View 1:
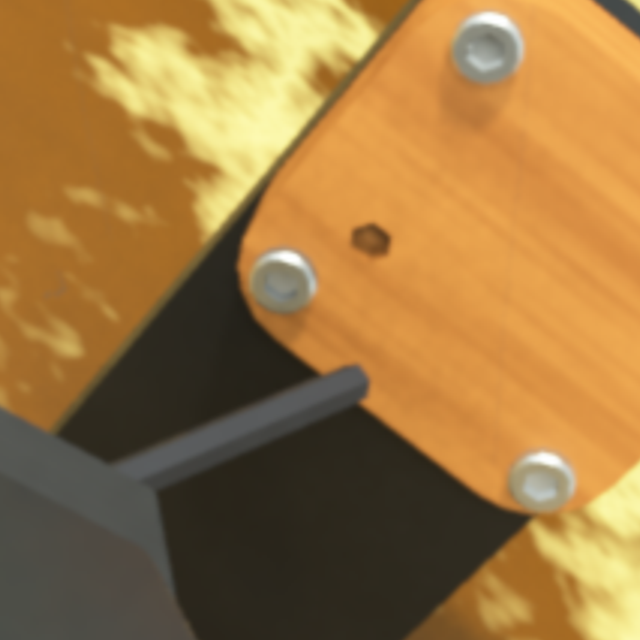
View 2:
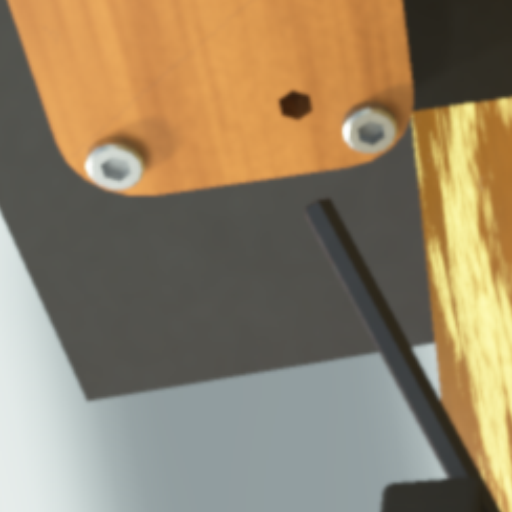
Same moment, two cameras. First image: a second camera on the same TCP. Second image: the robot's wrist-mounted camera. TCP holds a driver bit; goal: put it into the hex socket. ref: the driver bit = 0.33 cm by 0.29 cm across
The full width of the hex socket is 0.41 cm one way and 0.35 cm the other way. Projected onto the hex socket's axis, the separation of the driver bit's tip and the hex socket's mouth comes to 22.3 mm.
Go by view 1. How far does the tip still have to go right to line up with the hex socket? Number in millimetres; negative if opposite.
-3

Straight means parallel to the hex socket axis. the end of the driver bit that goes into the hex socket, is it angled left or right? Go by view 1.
right

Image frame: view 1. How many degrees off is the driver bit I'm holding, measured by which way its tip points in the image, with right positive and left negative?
34°

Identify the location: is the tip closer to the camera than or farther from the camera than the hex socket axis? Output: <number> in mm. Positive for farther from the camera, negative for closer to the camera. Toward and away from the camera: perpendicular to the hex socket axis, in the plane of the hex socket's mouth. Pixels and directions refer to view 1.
1

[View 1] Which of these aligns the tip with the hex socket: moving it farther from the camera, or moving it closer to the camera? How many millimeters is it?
closer, 1 mm
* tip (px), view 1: (357, 381)
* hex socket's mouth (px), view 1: (370, 242)
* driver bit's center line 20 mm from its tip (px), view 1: (178, 457)
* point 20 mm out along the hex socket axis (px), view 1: (335, 345)
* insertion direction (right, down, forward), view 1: [0.23, -0.52, 0.83]
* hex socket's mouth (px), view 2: (295, 105)
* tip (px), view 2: (316, 205)
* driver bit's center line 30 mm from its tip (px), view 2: (455, 460)
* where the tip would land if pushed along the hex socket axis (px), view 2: (292, 83)
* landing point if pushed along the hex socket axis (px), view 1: (394, 263)

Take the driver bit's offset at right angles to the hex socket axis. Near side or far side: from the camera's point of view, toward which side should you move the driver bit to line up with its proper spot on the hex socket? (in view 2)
Far side

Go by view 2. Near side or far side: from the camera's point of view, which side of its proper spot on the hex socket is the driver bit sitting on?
Near side
